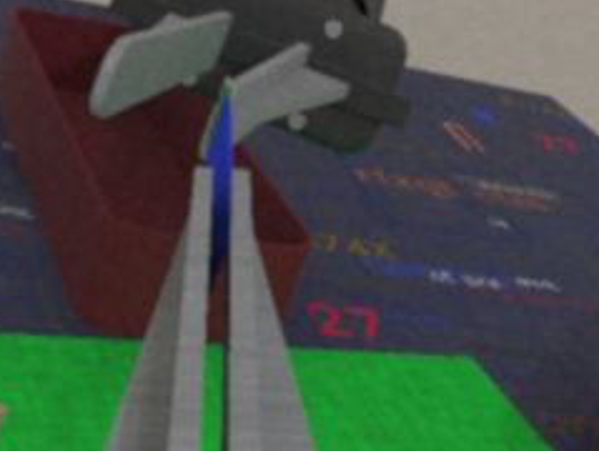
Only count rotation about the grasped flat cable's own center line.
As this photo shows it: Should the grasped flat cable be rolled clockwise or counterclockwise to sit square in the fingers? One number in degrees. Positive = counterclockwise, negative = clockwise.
13
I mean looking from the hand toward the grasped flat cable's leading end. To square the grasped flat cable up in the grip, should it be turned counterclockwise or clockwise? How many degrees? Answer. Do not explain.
13° counterclockwise
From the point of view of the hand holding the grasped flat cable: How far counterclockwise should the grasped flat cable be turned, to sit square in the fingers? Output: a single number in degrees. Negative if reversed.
13
